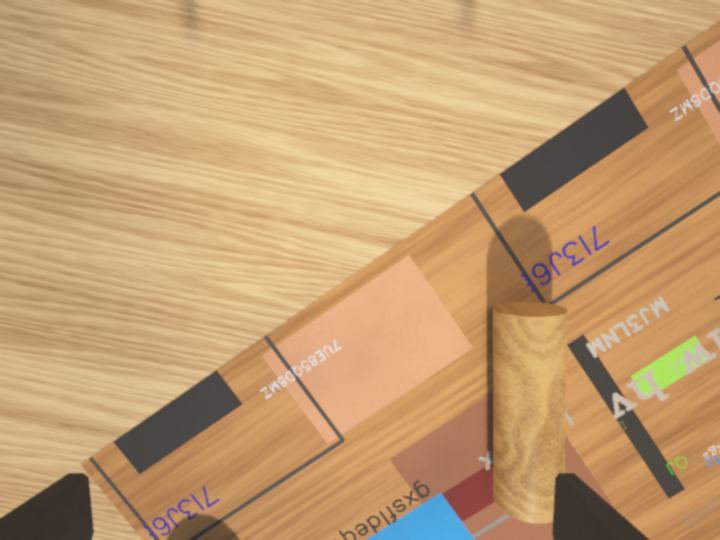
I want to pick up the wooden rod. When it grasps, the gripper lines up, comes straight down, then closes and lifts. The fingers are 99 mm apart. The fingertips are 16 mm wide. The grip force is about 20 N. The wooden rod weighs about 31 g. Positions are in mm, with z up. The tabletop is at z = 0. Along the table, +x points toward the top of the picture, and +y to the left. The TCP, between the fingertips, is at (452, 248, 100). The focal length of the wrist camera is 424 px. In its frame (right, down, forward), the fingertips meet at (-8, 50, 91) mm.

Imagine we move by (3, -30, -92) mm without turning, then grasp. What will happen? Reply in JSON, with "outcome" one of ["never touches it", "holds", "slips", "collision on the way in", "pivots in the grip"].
{"outcome": "collision on the way in"}

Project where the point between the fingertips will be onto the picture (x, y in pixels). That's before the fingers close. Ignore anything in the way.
(413, 354)

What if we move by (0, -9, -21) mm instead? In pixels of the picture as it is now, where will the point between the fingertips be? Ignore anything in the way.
(364, 451)

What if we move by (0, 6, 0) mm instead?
(292, 505)

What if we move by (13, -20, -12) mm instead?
(411, 421)
